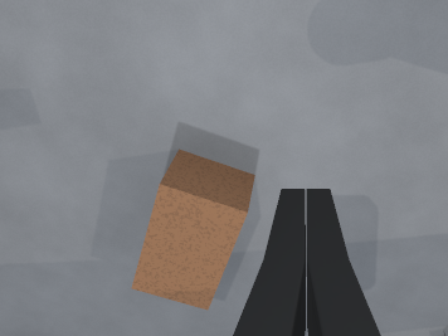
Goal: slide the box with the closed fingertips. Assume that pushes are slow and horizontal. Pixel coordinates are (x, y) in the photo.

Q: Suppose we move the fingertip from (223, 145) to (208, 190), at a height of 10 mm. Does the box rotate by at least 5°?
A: No
